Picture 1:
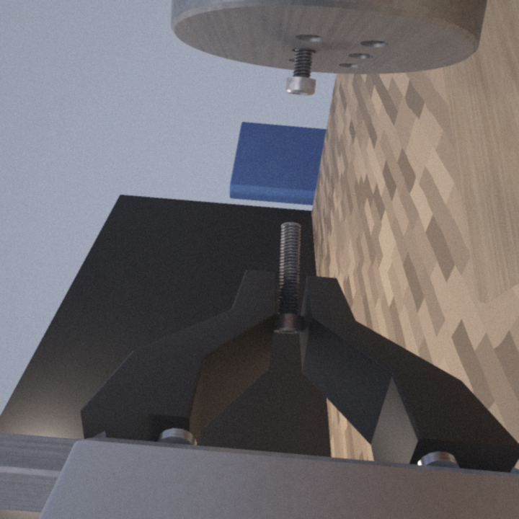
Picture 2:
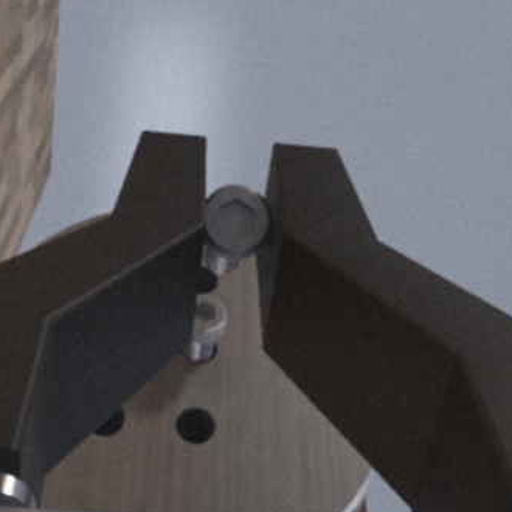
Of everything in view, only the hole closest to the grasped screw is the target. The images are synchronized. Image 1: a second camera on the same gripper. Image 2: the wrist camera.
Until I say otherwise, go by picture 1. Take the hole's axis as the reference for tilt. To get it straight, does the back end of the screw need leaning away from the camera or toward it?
Away from the camera

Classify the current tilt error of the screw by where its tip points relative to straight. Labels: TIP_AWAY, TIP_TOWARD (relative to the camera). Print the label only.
TIP_AWAY

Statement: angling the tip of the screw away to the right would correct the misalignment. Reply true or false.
true

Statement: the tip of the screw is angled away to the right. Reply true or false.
false

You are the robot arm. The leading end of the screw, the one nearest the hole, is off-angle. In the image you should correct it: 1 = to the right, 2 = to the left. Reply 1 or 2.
1
